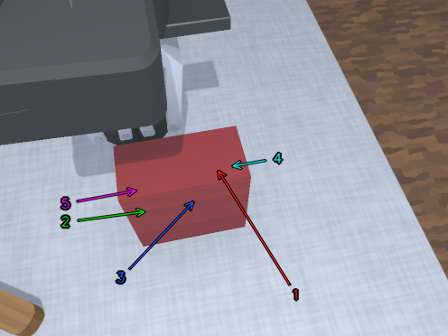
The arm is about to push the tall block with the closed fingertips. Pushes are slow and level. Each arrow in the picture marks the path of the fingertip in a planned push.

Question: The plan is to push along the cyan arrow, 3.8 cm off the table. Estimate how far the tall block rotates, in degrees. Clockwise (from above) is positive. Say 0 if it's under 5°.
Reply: 0
